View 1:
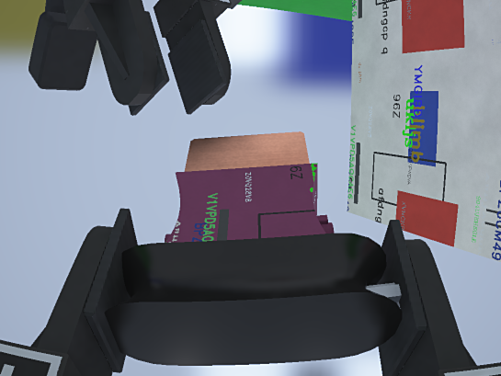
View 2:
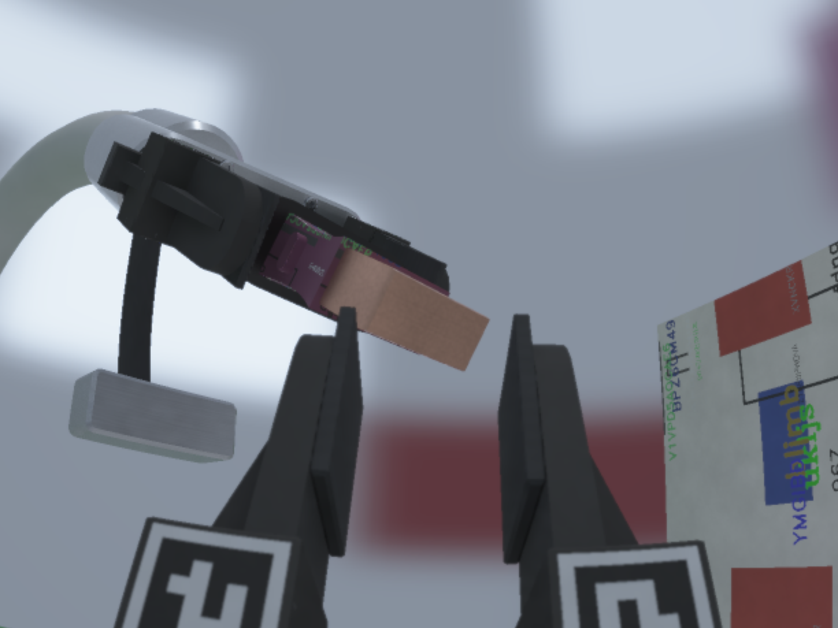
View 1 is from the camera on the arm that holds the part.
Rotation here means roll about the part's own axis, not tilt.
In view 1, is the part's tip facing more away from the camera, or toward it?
away
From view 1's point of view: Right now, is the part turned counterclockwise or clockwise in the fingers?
counterclockwise
